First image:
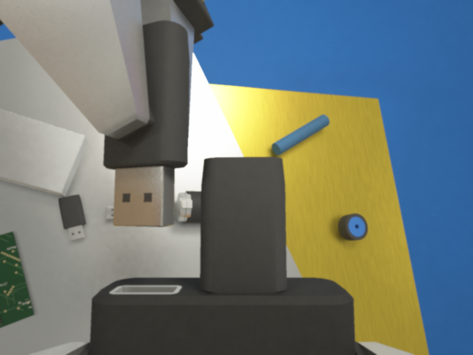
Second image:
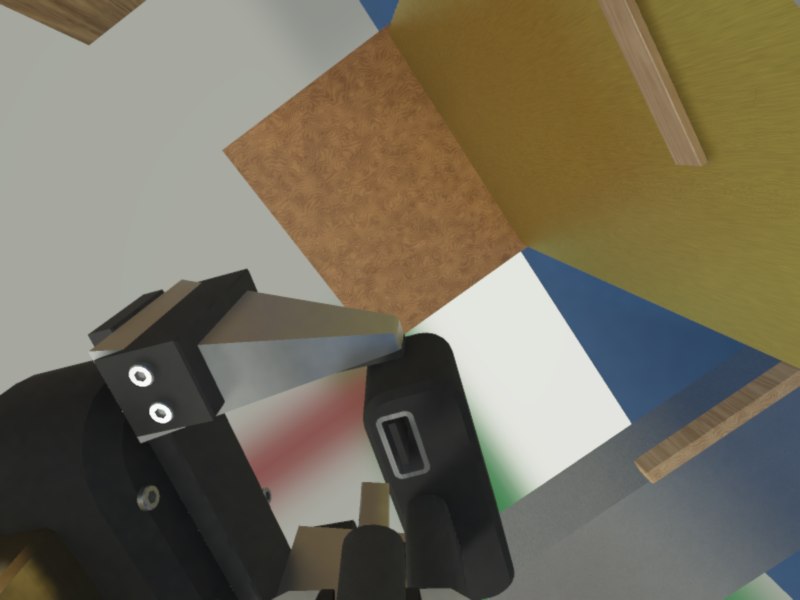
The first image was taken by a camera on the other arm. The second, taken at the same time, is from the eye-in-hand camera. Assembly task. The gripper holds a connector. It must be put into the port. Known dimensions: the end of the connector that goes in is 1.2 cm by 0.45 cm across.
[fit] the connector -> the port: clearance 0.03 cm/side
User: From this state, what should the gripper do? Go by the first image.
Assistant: Roll the connector 21° counterclockwise, as seen from its tail end. Shift the connector 0.0011 m right and 0.0057 m away from the camera. Then push it straight in.
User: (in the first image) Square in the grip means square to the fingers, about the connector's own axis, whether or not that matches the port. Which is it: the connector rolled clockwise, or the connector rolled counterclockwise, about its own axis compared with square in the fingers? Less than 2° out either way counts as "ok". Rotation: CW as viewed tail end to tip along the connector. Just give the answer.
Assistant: Clockwise
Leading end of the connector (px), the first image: (143, 225)
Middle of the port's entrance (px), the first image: (146, 289)
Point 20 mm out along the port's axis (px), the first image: (149, 197)
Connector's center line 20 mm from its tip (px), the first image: (146, 129)
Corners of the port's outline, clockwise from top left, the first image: (113, 292), (122, 286), (177, 286), (173, 292)
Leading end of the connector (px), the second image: (373, 510)
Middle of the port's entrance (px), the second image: (403, 445)
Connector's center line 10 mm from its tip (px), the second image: (371, 561)
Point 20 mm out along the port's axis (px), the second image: (407, 527)
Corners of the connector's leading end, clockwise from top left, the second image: (361, 480), (389, 482), (384, 539), (357, 538)
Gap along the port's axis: 0.0141 m
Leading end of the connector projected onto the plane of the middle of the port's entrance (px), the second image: (375, 455)
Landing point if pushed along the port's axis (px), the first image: (141, 297)
